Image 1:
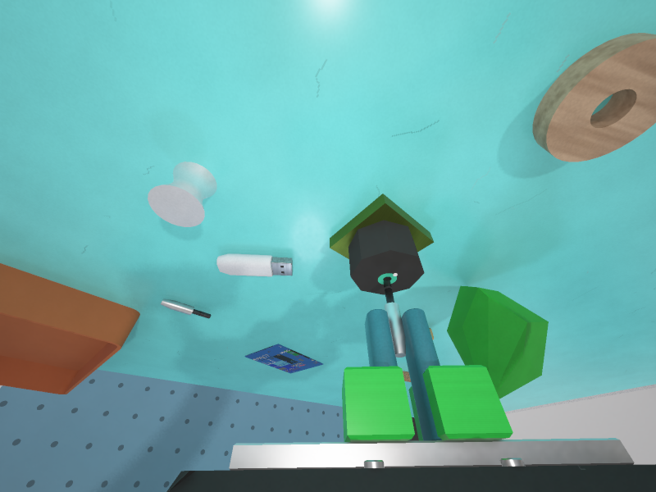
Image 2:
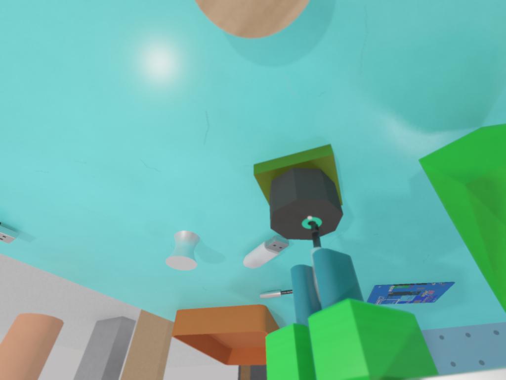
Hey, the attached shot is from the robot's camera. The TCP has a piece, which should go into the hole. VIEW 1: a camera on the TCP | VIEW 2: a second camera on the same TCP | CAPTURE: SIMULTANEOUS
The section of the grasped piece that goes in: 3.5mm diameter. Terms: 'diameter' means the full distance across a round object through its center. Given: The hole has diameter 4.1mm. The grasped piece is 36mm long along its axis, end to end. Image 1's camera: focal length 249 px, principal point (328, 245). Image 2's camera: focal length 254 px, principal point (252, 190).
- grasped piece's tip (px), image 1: (386, 281)
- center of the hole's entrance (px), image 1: (387, 279)
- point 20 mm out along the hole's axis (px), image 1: (394, 317)
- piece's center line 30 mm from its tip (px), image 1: (397, 341)
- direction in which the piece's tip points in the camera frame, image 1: [0.02, -0.71, 0.71]
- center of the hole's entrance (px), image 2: (311, 223)
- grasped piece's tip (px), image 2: (314, 224)
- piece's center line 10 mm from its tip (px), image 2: (316, 242)
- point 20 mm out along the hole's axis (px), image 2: (318, 262)
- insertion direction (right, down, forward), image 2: [0.02, -0.74, 0.67]
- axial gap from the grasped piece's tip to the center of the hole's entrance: 0 mm
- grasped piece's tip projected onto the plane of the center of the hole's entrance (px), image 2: (314, 224)
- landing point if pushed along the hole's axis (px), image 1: (386, 280)

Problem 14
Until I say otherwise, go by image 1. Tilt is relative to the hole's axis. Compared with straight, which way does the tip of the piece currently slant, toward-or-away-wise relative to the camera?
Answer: Away from the camera

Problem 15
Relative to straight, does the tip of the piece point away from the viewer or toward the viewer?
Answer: away

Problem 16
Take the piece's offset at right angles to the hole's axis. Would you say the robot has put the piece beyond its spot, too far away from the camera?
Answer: Yes

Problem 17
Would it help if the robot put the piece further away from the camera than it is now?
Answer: No
